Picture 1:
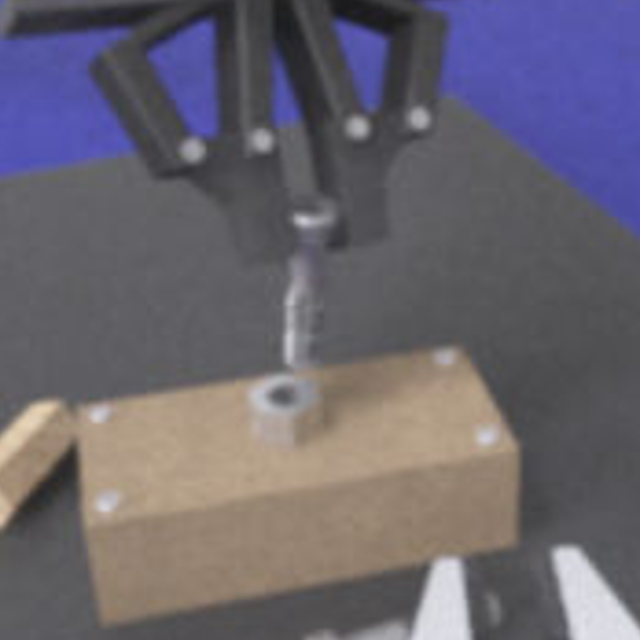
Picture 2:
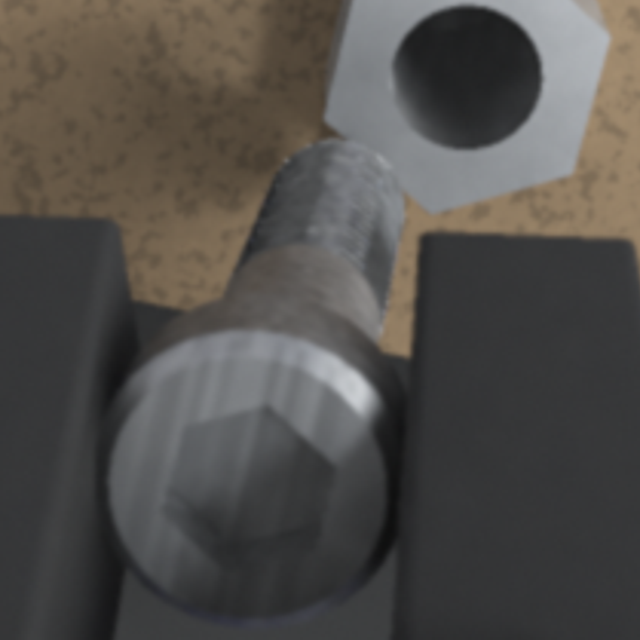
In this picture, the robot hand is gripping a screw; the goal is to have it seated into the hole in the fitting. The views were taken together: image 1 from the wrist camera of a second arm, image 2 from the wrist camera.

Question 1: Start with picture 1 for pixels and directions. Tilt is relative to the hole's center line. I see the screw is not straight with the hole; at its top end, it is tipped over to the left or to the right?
It is tipped to the right.

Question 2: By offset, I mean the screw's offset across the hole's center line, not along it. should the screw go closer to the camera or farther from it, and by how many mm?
closer to the camera, 8.8 mm

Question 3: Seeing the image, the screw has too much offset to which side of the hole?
The right

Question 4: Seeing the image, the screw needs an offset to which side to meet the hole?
The left

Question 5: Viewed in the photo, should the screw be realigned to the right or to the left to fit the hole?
Left

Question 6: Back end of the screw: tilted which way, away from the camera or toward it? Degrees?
Toward the camera, 3°
